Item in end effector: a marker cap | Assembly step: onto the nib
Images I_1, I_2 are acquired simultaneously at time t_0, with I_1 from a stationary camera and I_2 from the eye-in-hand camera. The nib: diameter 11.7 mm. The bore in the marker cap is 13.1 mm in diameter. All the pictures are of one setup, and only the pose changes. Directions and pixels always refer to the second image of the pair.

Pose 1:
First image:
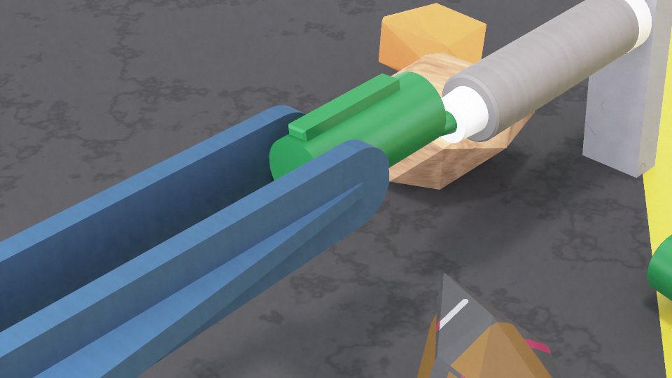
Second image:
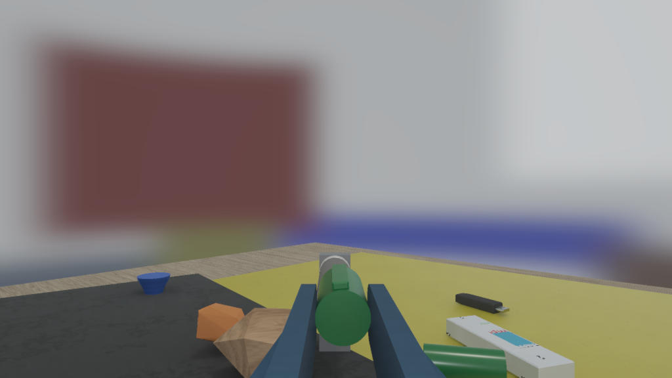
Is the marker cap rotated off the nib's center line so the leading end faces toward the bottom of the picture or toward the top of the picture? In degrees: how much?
0°
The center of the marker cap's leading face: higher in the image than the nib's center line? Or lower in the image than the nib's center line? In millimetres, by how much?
higher, 10.5 mm
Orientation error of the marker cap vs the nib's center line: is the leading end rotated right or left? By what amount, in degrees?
0°
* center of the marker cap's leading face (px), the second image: [340, 287]
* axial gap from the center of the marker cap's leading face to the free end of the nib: 7.4 mm

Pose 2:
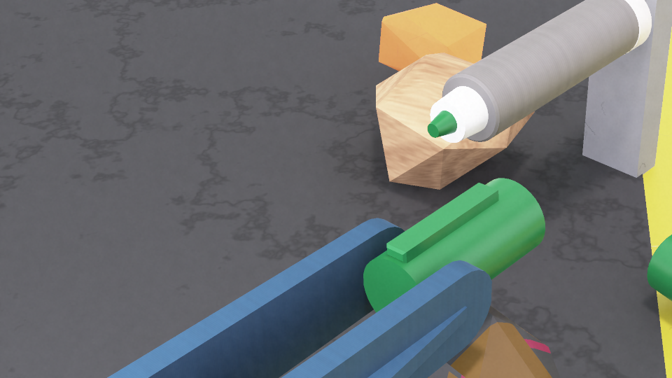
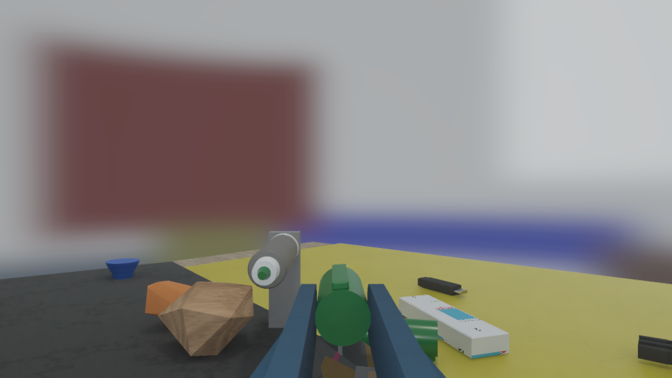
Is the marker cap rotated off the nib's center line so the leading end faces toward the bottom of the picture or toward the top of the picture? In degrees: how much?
0°
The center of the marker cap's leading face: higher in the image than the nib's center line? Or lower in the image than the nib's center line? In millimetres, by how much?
lower, 2.1 mm
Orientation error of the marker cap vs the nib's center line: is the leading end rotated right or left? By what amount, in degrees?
0°
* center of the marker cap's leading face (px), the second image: [340, 287]
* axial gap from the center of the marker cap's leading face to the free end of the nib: 11.8 mm

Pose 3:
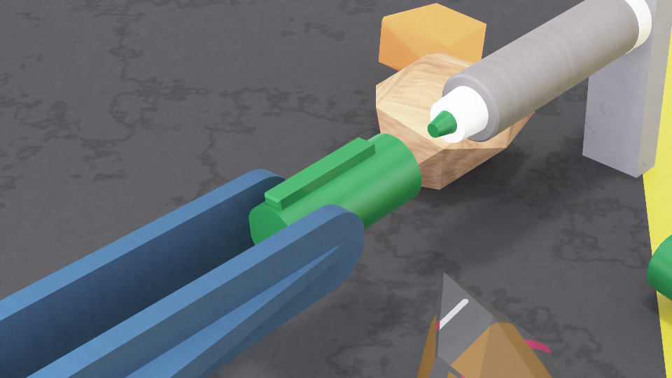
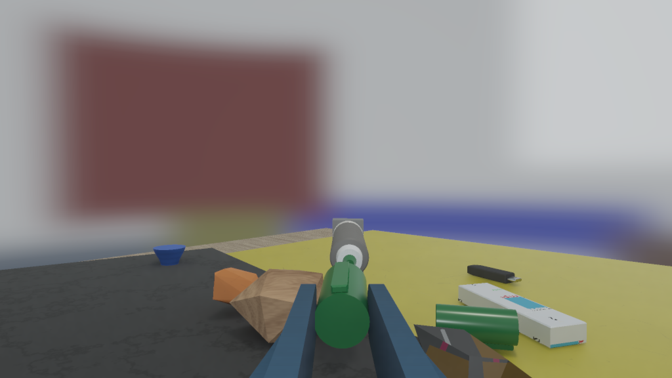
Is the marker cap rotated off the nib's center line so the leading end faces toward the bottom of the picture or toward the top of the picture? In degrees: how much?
up, 2°
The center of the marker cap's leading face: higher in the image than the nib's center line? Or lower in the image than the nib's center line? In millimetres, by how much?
lower, 5.2 mm
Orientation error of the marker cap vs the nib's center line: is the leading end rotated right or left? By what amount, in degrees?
right, 2°
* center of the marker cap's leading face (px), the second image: [344, 283]
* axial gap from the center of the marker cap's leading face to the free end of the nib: 10.7 mm

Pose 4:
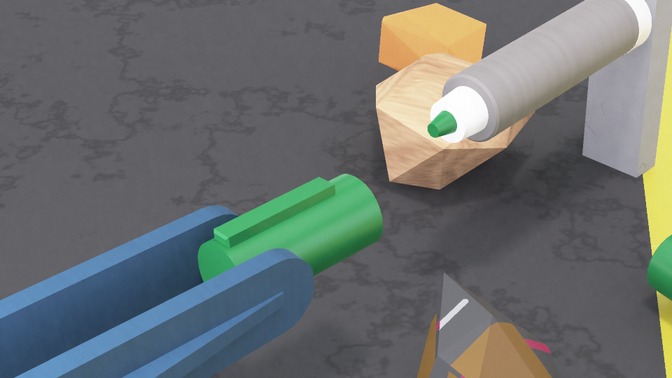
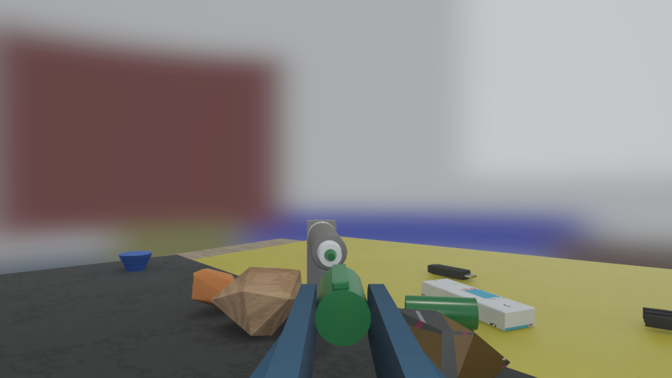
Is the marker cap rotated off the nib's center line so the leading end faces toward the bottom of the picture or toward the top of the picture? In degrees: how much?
0°
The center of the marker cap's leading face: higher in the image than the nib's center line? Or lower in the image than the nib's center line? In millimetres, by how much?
lower, 7.0 mm
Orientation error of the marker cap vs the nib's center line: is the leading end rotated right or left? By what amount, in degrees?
right, 5°
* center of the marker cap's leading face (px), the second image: [340, 287]
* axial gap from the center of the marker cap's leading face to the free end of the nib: 26.9 mm
